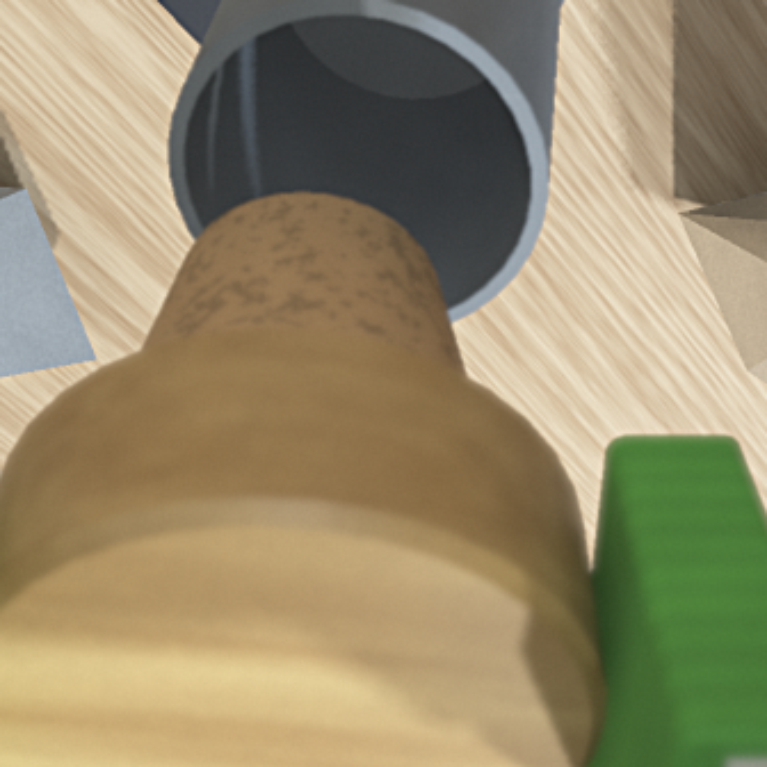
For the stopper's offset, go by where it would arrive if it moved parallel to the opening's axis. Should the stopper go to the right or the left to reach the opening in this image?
The right
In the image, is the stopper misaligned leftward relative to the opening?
Yes
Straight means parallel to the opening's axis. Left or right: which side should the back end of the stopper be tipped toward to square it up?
Left
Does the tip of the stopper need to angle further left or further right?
Further right
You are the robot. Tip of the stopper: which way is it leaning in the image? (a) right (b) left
b
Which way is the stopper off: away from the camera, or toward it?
away
